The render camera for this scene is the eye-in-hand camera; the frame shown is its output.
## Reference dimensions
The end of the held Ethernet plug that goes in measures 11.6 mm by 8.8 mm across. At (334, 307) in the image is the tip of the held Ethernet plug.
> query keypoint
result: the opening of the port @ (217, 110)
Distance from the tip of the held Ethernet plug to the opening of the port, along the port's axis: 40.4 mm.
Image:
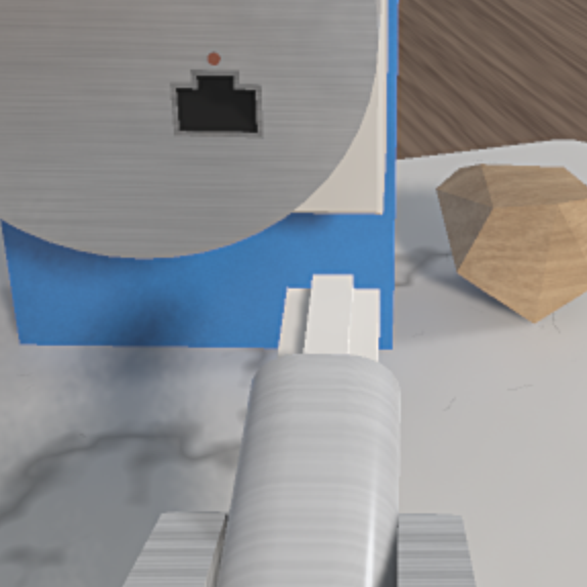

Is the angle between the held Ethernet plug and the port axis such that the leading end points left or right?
left
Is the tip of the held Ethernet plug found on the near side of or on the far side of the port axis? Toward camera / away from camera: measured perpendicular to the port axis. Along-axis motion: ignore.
far side
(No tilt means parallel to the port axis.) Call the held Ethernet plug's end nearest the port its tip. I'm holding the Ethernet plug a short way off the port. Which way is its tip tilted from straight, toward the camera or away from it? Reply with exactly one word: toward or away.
toward
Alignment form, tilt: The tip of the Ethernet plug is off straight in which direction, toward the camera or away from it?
The tip is off straight by 8° toward the camera.
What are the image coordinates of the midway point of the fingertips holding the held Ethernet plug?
(313, 530)
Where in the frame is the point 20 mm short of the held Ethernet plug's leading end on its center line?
(323, 424)
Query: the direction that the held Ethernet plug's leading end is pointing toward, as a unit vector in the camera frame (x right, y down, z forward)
[-0.01, -0.56, 0.83]
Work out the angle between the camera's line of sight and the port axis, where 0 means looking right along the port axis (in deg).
25
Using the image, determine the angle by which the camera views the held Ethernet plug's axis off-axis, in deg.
41
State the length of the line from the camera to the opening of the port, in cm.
18.0 cm
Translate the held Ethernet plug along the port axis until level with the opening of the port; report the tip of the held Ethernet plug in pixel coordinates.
(350, 170)
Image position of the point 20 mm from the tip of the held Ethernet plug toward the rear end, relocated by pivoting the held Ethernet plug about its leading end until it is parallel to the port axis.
(322, 403)
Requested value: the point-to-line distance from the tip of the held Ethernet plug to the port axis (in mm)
23.0
